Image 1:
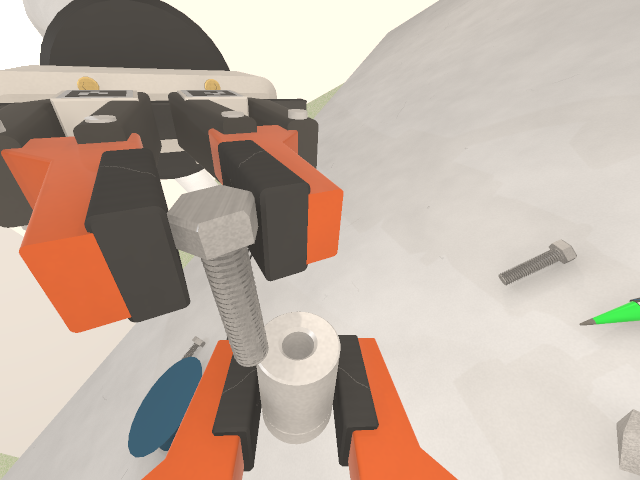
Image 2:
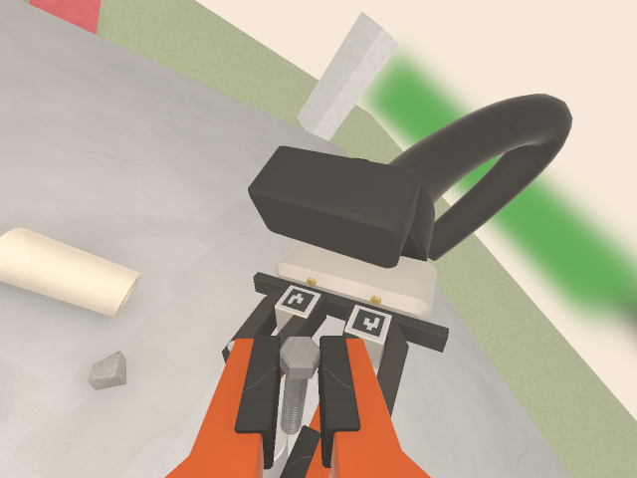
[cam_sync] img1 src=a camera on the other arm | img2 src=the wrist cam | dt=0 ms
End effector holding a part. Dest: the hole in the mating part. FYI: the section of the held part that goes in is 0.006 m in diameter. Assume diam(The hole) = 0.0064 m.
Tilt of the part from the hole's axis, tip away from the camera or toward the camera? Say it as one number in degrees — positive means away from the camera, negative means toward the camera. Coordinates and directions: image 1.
1

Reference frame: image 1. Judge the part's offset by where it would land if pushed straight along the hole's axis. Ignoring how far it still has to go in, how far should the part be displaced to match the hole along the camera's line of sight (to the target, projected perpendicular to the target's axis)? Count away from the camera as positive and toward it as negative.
+3.4 mm

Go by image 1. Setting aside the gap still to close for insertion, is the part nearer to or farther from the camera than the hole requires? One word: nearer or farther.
nearer

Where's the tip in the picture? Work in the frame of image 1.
[251, 351]

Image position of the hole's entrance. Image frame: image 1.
[298, 342]

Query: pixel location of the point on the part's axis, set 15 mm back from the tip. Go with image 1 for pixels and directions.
[235, 290]

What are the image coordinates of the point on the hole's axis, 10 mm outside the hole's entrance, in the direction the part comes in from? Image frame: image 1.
[298, 306]

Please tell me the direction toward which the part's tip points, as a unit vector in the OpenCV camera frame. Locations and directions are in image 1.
[0.02, 0.82, 0.58]

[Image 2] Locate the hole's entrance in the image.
[258, 434]

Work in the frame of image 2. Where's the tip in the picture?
[290, 424]

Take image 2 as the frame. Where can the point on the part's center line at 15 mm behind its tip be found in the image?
[295, 389]

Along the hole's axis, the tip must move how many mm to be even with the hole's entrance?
3.6 mm

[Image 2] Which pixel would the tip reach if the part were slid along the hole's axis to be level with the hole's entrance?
[290, 432]

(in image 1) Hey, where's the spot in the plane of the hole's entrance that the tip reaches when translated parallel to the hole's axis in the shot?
[253, 364]
